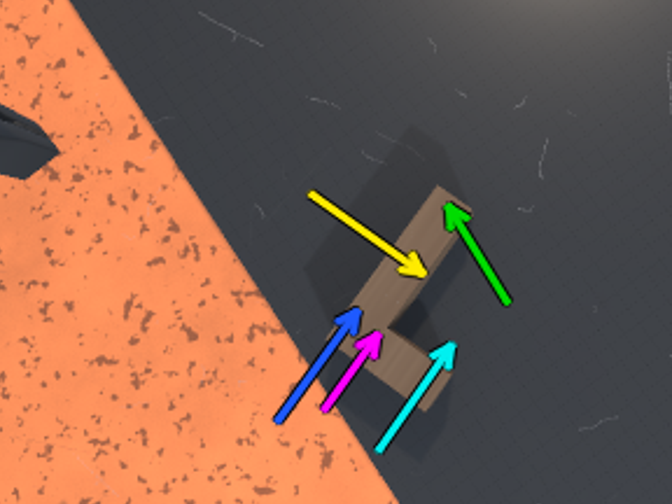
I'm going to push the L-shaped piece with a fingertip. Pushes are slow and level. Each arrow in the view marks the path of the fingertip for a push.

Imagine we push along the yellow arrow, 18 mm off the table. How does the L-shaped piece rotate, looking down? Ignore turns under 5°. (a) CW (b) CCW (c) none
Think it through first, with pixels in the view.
The push goes from (311, 194) to (422, 272).
In the view, it goes mostly right.
The center of mass is at (404, 302).
The push's line passes above the center of mass.
Pushing right, above the center of mass, turns it clockwise.
Answer: a
